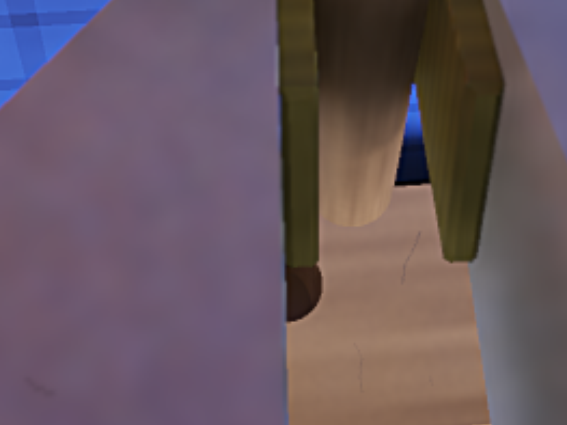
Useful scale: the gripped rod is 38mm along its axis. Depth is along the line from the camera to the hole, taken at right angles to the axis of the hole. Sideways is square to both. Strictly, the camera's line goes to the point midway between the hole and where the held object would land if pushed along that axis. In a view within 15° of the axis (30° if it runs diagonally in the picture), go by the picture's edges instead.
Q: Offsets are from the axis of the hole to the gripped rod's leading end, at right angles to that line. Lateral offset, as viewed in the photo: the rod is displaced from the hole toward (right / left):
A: Right
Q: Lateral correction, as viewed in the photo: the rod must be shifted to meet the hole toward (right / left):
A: Left
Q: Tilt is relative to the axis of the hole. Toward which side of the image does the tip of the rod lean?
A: Right
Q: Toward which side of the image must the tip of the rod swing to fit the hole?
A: Left
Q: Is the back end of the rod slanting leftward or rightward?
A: It slants leftward.
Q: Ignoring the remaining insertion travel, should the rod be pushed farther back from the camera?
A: Yes.
